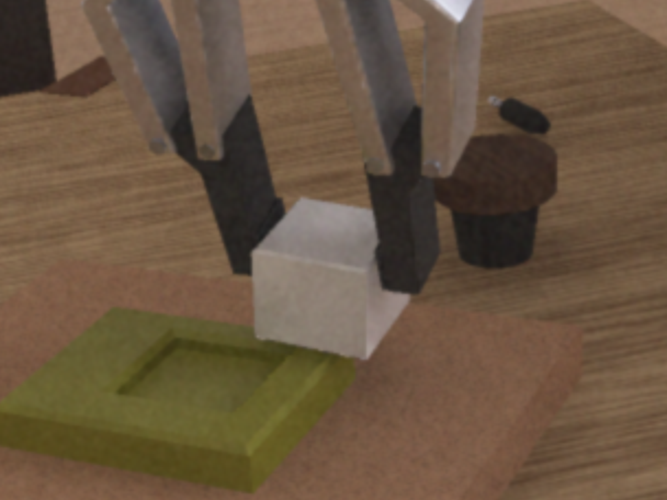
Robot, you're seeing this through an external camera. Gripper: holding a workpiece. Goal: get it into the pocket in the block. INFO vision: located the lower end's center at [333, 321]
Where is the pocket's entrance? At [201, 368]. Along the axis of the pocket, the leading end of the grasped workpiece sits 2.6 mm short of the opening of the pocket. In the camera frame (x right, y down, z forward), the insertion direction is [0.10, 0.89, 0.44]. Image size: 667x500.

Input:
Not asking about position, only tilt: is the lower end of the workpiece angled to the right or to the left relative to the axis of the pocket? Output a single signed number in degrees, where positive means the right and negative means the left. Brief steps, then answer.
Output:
Lower end at [333, 321]
20 mm back along its center line: [332, 259]
If it were straight, that would be at [328, 256]
The difference has a component of 3.0 px to the right
At about 3.6 px/mm, that's 3.0 / 3.6 = 0.8 mm
Its tail end leans asin(0.8 / 20) = 2° that way, so its lower end points to the left
=> -2
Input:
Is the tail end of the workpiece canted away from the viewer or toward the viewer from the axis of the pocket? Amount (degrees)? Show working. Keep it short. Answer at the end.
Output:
Lower end at [333, 321]
20 mm back along its center line: [332, 259]
If it were straight, that would be at [328, 256]
The difference has a component of 2.9 px toward the viewer
At about 1.47 px/mm, that's 2.9 / 1.47 = 2.0 mm
Its tail end leans asin(2.0 / 20) = 6° that way, so its lower end points away from the viewer
=> 6° toward
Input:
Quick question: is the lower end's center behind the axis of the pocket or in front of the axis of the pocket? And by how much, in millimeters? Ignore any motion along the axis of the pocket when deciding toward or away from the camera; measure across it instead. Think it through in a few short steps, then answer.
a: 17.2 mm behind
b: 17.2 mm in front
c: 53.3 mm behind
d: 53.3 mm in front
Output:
Lower end at [333, 321], pocket at [201, 368]
Gap along the axis ≈ 2.6 mm
Pushed straight in, it lands at [333, 329]
Its miss has a component of 27.5 px away from the viewer
Scale that way ≈ 1.6 px/mm
Offset = 27.5 / 1.6 = 17.2 mm
=> a
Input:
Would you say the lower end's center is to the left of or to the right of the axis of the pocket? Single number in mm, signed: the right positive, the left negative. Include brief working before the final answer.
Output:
Lower end at [333, 321], pocket at [201, 368]
Gap along the axis ≈ 2.6 mm
Pushed straight in, it lands at [333, 329]
Its miss has a component of 135.3 px to the right
Scale that way ≈ 3.57 px/mm
Offset = 135.3 / 3.57 = 37.9 mm
=> 37.9
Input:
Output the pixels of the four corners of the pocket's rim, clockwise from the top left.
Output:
[110, 388], [174, 331], [290, 348], [230, 408]
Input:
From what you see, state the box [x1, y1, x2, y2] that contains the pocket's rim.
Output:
[110, 331, 290, 408]
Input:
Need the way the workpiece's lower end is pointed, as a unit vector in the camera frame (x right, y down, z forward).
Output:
[0.06, 0.85, 0.53]
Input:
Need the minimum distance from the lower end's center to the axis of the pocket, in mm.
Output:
41.6
